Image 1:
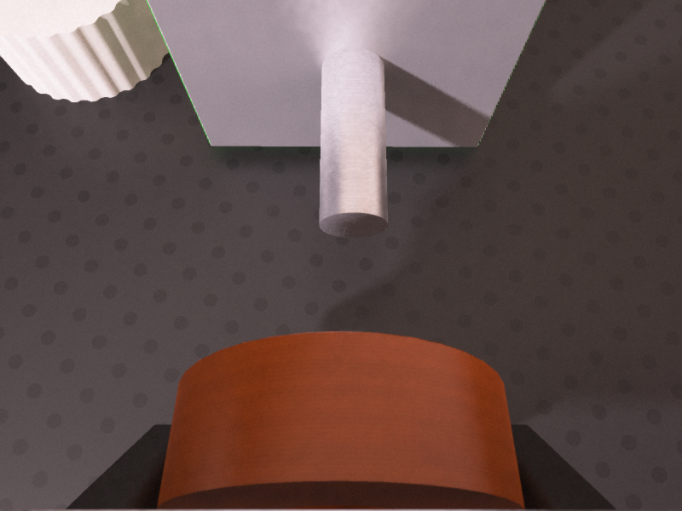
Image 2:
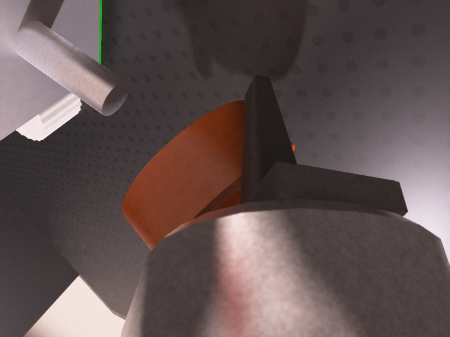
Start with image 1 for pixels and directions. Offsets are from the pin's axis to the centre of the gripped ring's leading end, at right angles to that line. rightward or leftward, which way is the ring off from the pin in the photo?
leftward

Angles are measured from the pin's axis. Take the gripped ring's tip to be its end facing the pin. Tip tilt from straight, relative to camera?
15° away from the camera.

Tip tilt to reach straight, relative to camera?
15° toward the camera.

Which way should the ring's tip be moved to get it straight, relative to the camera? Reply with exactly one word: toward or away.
toward

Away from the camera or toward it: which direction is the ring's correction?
Away from the camera.
